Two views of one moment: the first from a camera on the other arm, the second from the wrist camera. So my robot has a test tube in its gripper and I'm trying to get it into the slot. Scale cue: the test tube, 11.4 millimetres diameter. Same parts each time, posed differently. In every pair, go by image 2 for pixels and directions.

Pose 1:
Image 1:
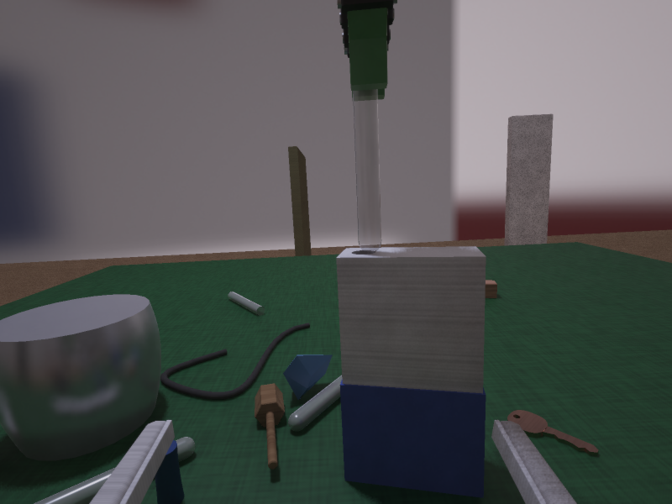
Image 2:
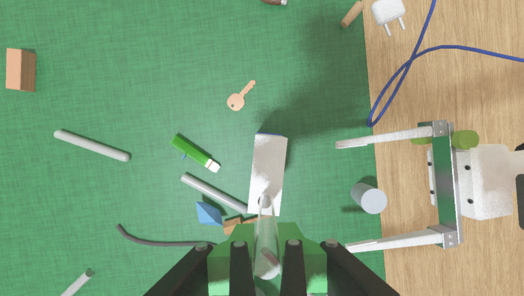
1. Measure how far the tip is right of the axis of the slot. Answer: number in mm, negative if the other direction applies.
1.8
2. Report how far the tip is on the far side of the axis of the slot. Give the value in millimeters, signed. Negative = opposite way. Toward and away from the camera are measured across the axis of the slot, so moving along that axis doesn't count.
-3.3
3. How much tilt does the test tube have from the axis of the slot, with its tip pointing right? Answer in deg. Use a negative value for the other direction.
1
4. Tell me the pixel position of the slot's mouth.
[264, 201]
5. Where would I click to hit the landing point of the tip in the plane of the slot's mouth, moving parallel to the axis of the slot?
[266, 197]
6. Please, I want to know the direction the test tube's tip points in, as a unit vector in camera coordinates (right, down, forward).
[0.02, -0.08, 1.00]
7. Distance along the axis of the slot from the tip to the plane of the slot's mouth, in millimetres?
0.2 mm

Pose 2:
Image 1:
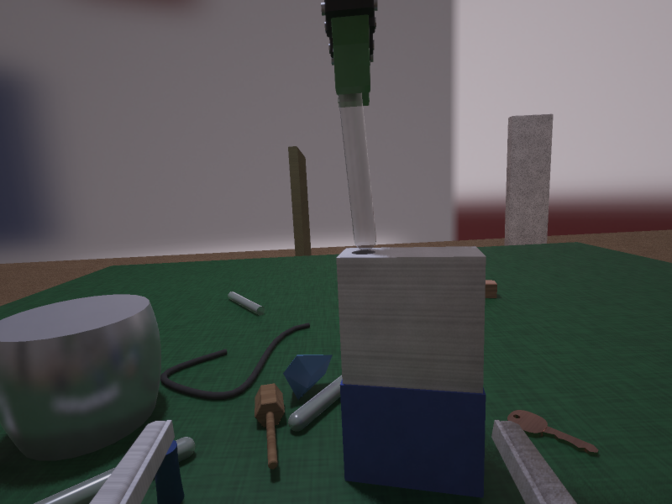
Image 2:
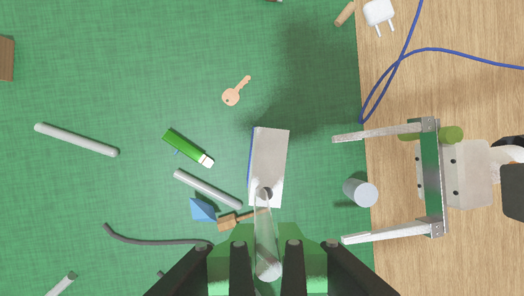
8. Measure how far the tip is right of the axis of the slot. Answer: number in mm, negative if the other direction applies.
-4.5
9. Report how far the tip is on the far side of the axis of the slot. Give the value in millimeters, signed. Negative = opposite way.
-2.7
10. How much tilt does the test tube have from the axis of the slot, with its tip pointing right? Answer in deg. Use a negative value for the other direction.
3
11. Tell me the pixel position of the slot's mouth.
[266, 193]
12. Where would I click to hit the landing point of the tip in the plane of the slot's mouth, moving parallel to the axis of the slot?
[260, 192]
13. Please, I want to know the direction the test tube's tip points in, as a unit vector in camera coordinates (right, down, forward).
[-0.04, -0.14, 0.99]
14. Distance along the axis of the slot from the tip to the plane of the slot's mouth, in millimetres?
0.2 mm

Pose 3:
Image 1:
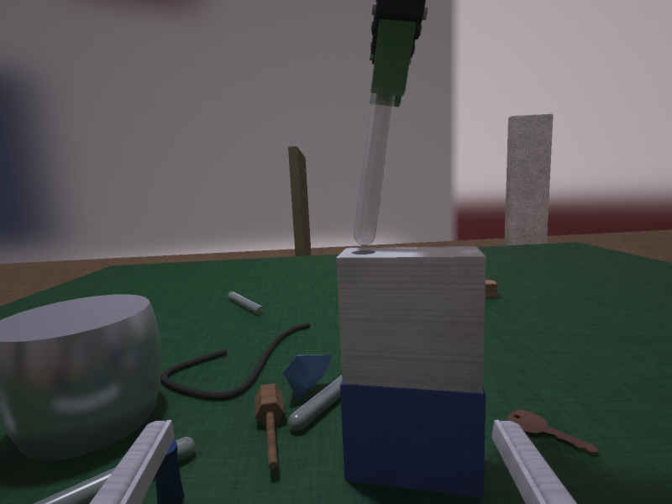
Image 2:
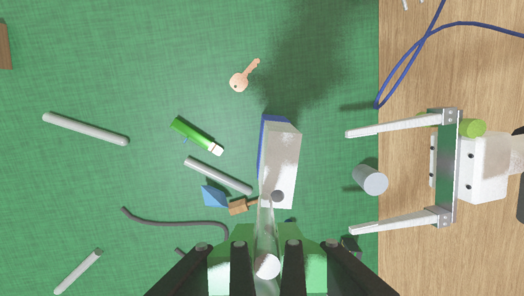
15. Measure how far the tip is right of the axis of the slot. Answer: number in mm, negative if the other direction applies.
-10.7
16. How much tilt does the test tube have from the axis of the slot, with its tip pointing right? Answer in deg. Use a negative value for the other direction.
1
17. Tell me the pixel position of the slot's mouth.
[277, 196]
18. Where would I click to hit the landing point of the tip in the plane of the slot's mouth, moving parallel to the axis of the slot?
[264, 196]
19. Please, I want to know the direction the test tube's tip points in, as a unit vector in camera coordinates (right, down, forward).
[0.00, -0.08, 1.00]
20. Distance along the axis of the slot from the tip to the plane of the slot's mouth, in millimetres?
1.9 mm

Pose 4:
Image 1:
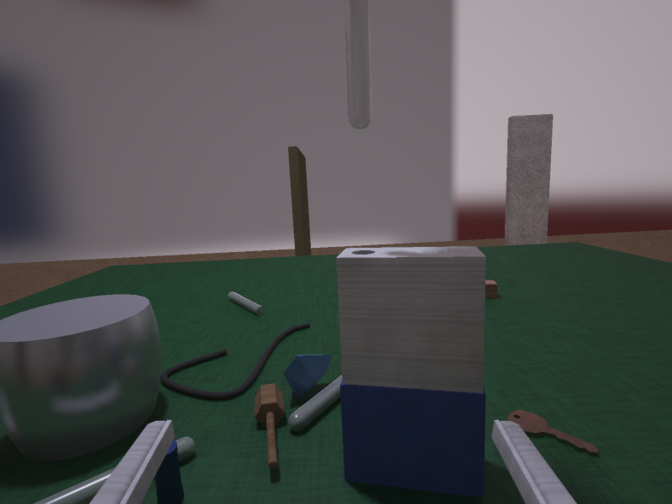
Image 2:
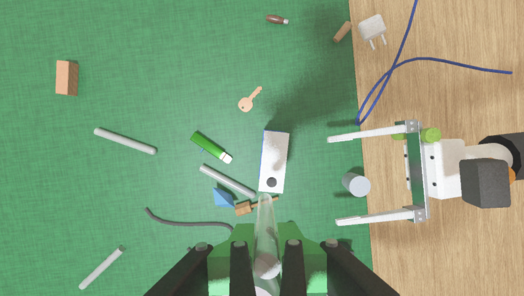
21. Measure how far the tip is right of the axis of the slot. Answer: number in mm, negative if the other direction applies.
-7.8
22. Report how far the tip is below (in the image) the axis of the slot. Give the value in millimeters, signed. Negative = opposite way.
-0.4
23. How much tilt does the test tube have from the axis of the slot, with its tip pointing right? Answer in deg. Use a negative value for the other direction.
0
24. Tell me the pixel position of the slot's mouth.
[271, 182]
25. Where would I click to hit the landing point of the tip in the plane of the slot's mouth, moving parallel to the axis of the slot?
[264, 181]
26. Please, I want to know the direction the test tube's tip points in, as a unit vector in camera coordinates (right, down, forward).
[0.01, -0.08, 1.00]
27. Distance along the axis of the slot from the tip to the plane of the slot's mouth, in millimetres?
60.3 mm
